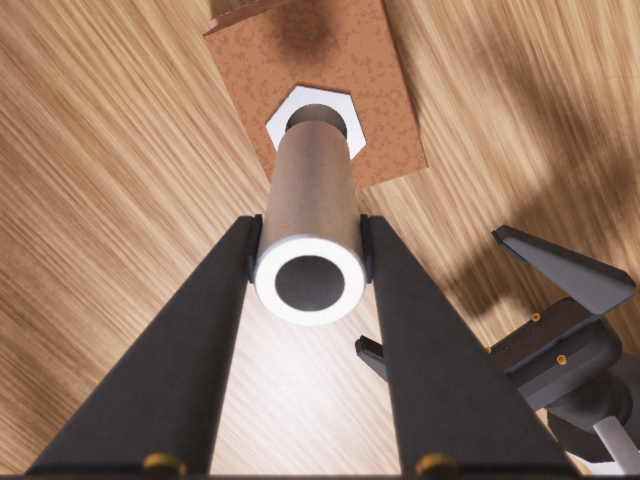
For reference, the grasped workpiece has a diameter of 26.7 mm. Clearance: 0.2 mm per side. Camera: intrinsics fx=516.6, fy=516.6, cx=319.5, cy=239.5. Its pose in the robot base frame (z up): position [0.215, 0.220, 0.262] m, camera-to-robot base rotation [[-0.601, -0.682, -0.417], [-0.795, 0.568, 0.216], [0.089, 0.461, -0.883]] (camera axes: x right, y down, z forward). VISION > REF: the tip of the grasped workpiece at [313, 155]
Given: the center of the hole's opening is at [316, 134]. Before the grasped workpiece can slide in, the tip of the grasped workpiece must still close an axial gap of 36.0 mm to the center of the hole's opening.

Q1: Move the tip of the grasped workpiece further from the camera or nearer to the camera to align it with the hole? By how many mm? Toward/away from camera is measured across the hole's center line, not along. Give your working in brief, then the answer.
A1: Tip at [313, 155], hole at [316, 134]
Gap along the axis ≈ 36.0 mm
Pushed straight in, it lands at [317, 125]
Its miss has a component of 9.6 px nearer to the camera
Scale that way ≈ 2.27 px/mm
Offset = 9.6 / 2.27 = 4.2 mm
Answer: Further, 4.2 mm
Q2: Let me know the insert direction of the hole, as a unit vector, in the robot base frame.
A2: [-0.04, -0.12, -0.99]
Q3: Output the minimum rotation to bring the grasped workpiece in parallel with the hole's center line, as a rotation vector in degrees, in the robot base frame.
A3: [-1, 2, 0]
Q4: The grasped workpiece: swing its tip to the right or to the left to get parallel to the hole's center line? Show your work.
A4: Tip at [313, 155]
50 mm back along its center line: [311, 223]
If it were straight, that would be at [305, 220]
The difference has a component of 6.0 px to the right
At about 3.55 px/mm, that's 6.0 / 3.55 = 1.7 mm
Its back end leans asin(1.7 / 50) = 2° that way, so its tip points to the left
Answer: Right
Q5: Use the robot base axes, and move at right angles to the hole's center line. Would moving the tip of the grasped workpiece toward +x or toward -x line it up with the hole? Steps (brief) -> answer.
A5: Move to the right ≈ 0.1 mm, along [-0.69, -0.72, 0.11]
Move further from the camera ≈ 4.2 mm, along [-0.72, 0.69, -0.06]
x: 0.1 × -0.69 + 4.2 × -0.72 = -3.1 mm
Answer: -x
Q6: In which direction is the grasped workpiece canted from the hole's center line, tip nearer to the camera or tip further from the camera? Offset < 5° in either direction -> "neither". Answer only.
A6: neither
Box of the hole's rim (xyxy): [284, 103, 347, 164]
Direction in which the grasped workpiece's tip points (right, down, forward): [0.00, -0.52, 0.85]
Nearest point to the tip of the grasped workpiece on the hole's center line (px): [312, 166]
